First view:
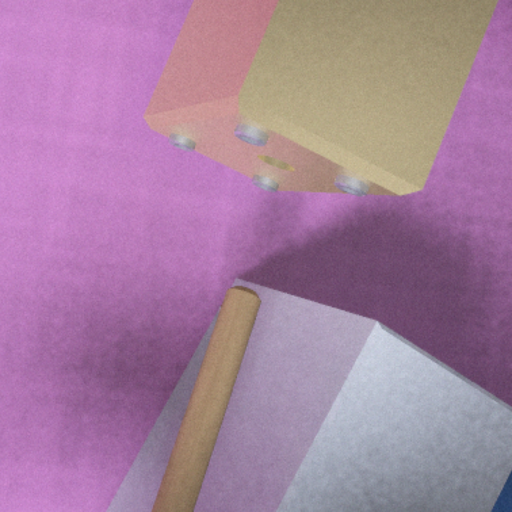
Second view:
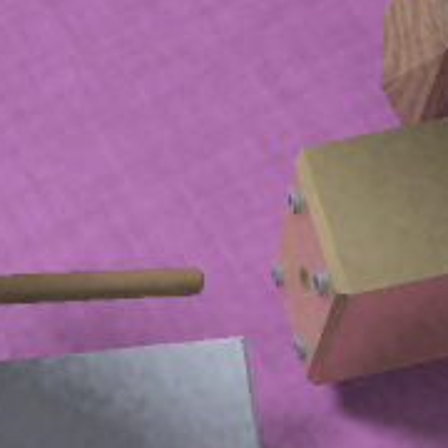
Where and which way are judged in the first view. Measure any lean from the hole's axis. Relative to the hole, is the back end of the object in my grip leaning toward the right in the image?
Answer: Yes

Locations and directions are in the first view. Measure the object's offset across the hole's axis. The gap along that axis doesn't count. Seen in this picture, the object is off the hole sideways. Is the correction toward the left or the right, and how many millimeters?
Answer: Toward the left, 2.6 mm

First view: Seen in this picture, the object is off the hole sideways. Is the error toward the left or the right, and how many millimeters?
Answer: Toward the right, 2.6 mm

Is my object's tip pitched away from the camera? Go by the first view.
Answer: Yes.

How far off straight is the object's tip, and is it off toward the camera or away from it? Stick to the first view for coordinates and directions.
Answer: 14°, away from the camera

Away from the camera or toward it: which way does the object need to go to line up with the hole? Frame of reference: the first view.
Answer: away
